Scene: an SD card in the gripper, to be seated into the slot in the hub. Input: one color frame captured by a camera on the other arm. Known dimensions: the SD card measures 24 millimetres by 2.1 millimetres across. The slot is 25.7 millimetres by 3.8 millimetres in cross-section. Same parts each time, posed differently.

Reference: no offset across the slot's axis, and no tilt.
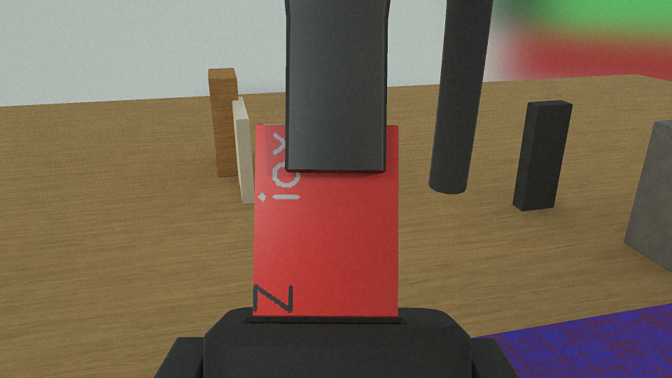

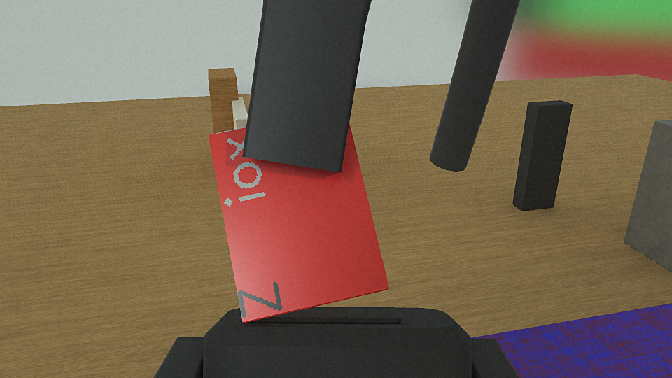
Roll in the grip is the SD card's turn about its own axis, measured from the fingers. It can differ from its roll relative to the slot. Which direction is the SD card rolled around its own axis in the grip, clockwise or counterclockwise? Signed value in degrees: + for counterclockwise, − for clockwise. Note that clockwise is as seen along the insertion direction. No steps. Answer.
3
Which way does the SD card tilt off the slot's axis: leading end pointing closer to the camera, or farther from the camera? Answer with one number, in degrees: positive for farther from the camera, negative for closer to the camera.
-9
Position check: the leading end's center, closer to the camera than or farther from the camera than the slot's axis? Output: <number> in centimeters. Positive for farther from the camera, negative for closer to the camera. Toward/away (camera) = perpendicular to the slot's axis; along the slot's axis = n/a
-0.28
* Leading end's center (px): (316, 306)
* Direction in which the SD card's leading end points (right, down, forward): [0.22, 0.96, -0.19]
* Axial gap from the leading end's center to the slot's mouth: 0.29 cm

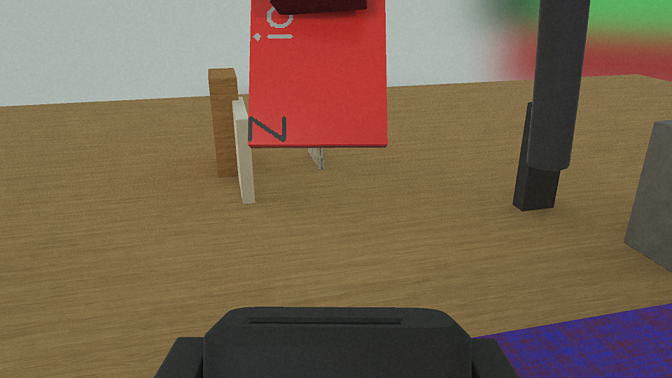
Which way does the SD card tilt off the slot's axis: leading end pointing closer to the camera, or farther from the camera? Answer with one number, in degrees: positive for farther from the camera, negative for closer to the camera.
-5
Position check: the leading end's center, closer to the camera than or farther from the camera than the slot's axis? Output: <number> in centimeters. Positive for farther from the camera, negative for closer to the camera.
0.17
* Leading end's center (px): (317, 146)
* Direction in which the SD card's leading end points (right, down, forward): [0.00, 0.99, -0.14]
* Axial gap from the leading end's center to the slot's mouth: 2.94 cm

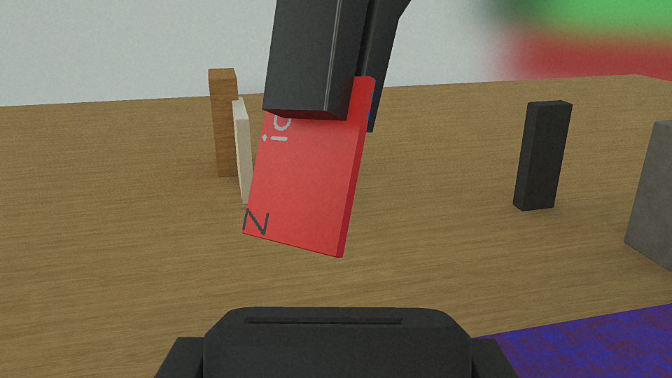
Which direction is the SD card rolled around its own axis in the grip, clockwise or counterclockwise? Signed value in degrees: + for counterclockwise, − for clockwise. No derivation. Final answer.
0
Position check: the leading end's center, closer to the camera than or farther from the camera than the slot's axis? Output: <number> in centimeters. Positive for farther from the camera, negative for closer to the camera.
0.96
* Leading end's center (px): (288, 244)
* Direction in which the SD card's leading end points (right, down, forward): [-0.19, 0.98, -0.05]
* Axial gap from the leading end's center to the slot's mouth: 1.20 cm

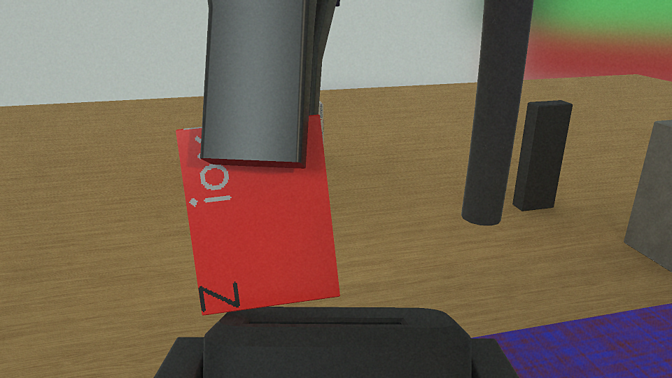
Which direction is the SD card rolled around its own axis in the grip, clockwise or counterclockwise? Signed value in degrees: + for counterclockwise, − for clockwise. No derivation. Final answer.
9
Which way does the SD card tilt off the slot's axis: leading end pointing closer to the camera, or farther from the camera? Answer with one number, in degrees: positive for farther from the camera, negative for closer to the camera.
8
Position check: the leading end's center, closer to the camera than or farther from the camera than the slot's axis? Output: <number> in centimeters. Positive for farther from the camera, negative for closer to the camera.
0.49
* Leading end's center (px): (272, 304)
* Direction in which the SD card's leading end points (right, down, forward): [0.11, 0.99, 0.10]
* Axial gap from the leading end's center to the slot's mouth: 0.18 cm

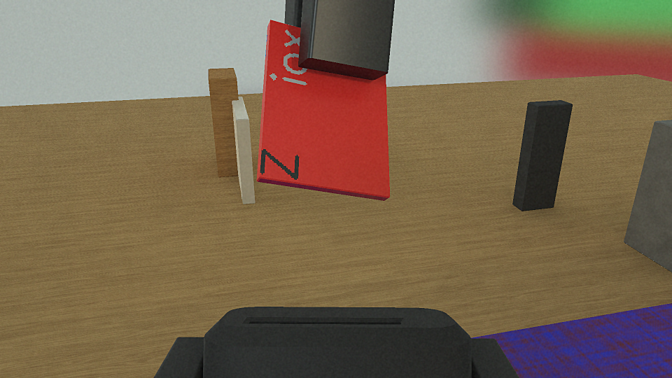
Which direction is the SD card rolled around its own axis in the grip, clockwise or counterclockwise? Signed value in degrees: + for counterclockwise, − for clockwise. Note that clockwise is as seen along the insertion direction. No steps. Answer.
-1
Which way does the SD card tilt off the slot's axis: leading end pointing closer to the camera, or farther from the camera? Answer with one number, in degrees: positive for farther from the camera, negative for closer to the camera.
-18
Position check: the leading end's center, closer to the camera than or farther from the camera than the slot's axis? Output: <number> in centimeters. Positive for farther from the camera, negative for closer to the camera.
0.21
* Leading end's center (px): (325, 190)
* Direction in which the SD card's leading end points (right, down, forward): [-0.01, 0.93, -0.36]
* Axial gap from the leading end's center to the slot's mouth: 2.19 cm

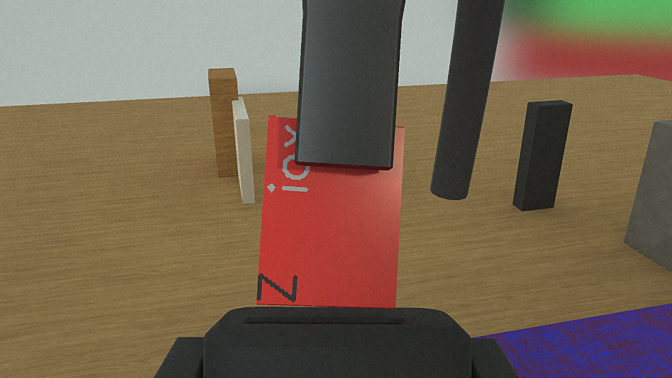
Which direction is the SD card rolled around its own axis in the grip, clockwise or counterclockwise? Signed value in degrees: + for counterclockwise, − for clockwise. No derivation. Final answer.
8
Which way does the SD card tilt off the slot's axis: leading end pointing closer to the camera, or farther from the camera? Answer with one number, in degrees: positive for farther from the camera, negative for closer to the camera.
0
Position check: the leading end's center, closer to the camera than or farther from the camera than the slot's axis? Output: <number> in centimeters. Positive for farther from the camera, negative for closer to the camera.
0.25
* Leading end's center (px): (326, 305)
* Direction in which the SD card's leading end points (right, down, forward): [-0.06, 1.00, -0.05]
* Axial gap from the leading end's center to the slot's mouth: 0.20 cm

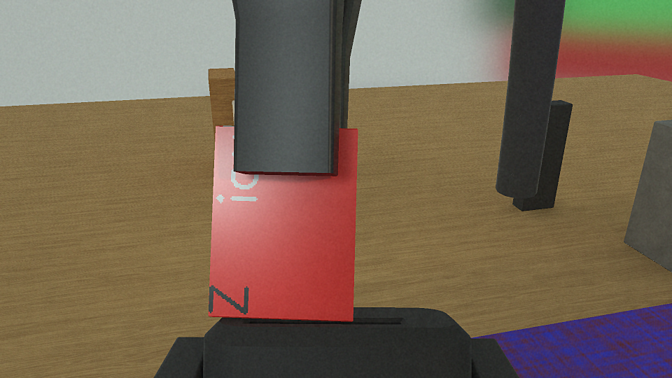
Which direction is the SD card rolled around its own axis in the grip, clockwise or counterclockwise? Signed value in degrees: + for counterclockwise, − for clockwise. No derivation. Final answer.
6
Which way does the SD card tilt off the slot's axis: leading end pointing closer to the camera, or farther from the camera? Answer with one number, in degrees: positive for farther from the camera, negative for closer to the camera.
0
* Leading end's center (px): (281, 318)
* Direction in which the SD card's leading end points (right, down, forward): [-0.03, 1.00, -0.05]
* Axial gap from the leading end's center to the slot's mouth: 0.04 cm
